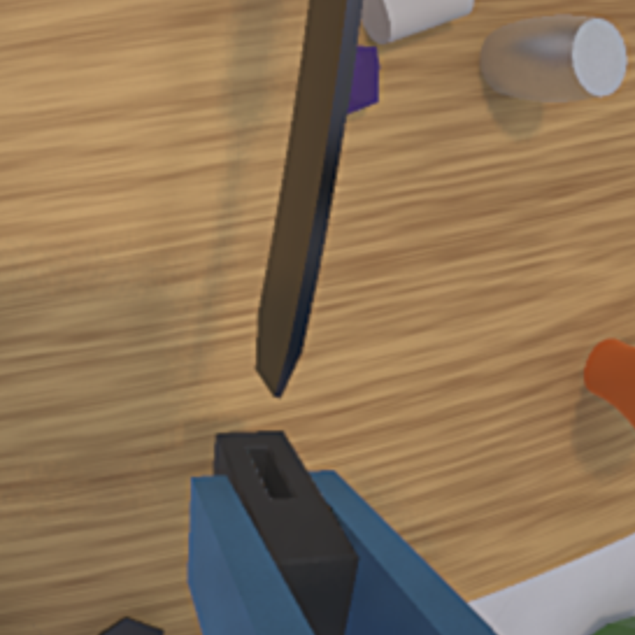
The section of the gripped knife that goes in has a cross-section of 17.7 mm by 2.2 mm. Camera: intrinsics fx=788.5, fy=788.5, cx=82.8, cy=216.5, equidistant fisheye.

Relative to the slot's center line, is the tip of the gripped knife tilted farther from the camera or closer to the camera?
closer
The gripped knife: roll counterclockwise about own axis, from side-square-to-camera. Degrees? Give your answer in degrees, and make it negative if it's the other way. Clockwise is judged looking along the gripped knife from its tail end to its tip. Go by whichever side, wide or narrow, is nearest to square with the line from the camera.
18.0
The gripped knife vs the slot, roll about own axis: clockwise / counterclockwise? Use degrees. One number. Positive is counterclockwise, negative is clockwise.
0.3
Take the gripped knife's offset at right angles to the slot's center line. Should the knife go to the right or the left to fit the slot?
It should go to the right.
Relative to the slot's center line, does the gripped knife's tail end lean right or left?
right
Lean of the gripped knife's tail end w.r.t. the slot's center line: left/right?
right
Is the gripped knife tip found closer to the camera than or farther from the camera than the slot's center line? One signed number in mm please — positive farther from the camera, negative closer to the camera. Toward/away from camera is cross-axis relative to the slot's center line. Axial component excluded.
-14.0
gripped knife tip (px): (267, 383)
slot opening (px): (269, 470)
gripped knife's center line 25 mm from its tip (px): (301, 215)
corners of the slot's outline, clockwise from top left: (247, 447), (267, 446), (294, 496), (272, 497)
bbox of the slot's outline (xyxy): [247, 446, 294, 497]
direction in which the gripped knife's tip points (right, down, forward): [-0.14, 0.98, 0.15]
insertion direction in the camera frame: [0.00, 0.99, 0.16]
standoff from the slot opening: 21.3 mm
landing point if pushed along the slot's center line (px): (256, 509)
